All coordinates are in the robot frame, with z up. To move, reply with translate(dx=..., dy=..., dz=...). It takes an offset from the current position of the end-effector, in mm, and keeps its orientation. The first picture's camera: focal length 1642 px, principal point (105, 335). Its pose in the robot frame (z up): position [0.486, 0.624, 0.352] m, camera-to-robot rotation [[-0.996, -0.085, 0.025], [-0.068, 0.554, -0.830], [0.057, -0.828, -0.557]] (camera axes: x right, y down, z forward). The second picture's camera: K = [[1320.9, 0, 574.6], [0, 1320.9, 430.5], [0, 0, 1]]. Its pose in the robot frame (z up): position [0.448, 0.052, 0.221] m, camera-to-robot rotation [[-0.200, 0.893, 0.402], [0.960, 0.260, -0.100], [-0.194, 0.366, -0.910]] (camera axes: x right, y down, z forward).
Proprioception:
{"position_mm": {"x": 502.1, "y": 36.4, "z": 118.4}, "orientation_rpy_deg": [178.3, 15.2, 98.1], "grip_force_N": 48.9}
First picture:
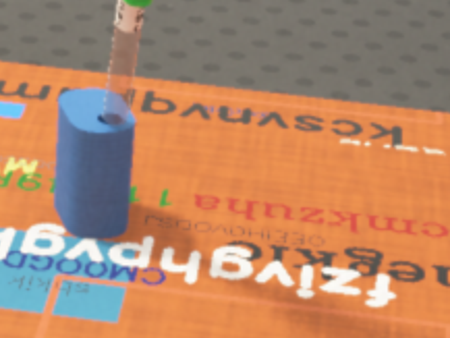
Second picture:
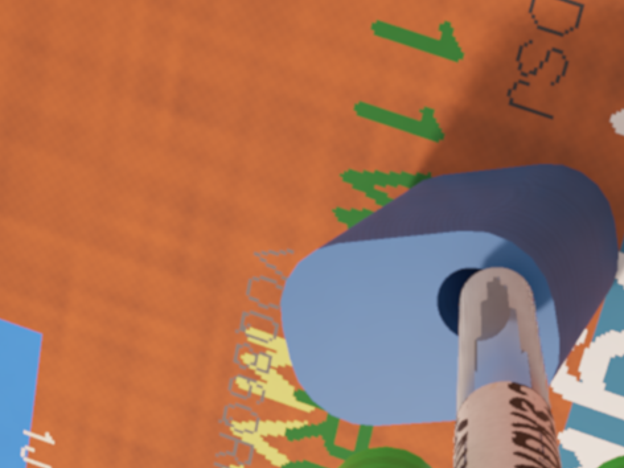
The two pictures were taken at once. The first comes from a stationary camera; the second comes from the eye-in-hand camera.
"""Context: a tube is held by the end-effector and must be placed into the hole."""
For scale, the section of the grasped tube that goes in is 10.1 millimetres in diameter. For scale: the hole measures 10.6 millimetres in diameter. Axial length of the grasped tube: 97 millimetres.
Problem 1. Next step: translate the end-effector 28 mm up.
translate(dx=0.0, dy=0.0, dz=28.0)
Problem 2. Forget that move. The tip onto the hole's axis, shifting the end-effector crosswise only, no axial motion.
translate(dx=2.1, dy=-3.6, dz=0.0)
